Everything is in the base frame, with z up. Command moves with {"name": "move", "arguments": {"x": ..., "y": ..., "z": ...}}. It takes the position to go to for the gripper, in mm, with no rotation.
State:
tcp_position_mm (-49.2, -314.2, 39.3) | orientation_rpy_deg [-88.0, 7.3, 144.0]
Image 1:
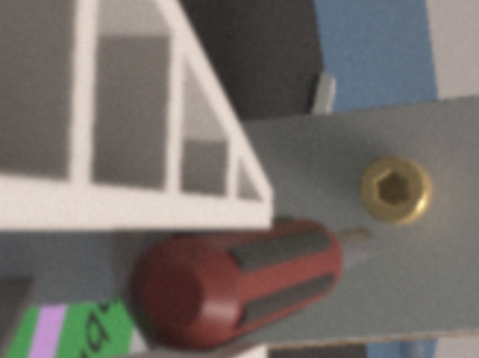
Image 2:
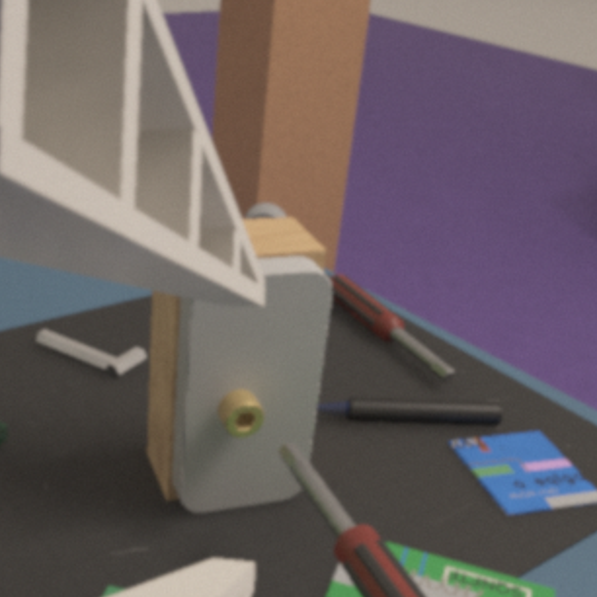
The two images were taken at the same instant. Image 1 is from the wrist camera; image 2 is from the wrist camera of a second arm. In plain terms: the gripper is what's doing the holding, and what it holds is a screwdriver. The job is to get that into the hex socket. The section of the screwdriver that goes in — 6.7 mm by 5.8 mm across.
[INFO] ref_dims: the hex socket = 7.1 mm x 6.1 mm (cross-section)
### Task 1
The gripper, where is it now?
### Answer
(-49.2, -314.2, 39.3)
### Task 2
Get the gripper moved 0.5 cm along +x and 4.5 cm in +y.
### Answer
{"name": "move", "arguments": {"x": -44.2, "y": -269.2, "z": 39.3}}
